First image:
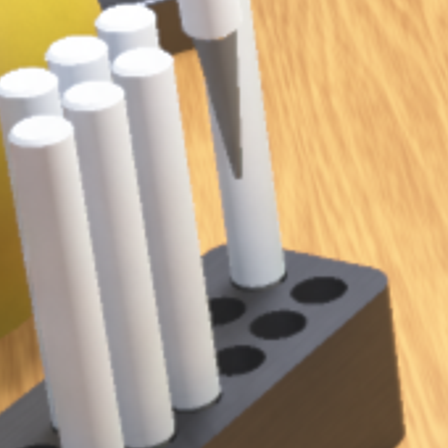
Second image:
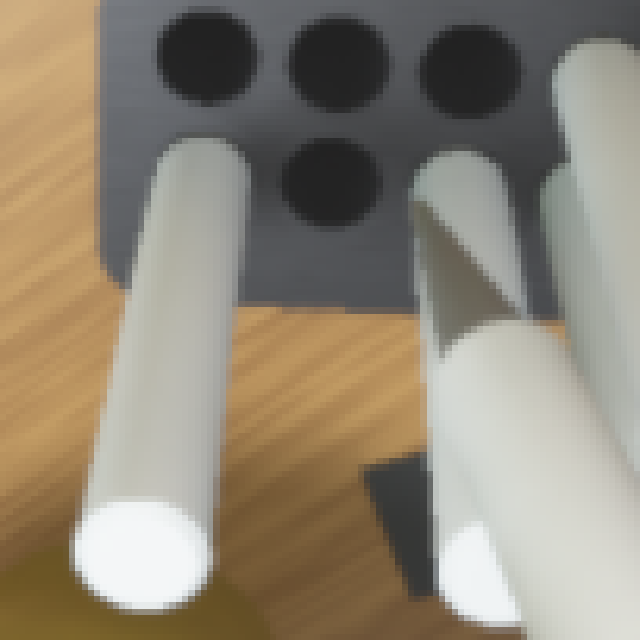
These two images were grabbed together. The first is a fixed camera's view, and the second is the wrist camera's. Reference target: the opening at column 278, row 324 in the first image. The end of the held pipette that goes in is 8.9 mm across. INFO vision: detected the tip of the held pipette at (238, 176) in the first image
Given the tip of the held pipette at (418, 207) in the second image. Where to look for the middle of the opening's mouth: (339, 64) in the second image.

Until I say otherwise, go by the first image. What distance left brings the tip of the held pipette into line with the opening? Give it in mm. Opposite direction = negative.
-3.9

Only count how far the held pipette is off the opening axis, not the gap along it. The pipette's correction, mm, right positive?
3.9 mm

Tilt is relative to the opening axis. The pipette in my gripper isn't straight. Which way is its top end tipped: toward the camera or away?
Toward the camera.

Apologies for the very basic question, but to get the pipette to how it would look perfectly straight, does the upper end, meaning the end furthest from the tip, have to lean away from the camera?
Yes

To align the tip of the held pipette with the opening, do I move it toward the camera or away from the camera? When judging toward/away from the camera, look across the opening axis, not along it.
away

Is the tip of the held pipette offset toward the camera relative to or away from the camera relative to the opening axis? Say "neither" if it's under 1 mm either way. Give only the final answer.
toward

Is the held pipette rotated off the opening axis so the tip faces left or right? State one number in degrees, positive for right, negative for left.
1
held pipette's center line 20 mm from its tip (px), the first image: (224, 95)
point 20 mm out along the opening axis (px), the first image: (267, 240)
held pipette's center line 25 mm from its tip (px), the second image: (472, 318)
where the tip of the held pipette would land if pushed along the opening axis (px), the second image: (407, 59)
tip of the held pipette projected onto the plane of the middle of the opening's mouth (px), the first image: (261, 344)
